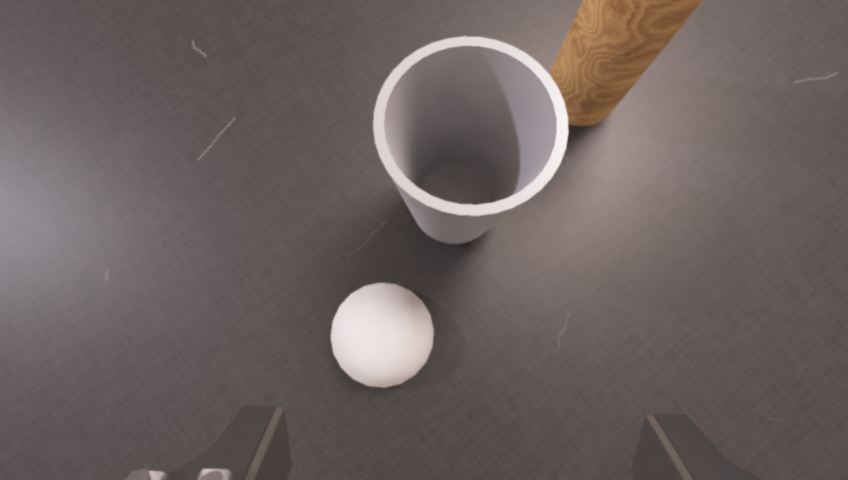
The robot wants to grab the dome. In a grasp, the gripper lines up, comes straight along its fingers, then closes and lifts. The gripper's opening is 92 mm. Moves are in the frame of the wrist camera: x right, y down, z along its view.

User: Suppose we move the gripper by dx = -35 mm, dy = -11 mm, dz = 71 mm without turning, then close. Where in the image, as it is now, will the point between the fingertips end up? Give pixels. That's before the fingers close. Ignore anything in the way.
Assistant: [365, 339]

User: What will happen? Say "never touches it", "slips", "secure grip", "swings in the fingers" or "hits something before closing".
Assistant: never touches it

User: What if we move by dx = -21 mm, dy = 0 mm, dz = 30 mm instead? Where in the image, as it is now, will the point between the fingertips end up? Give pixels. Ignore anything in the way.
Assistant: [390, 398]

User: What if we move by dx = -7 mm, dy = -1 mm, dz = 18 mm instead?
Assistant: [435, 409]
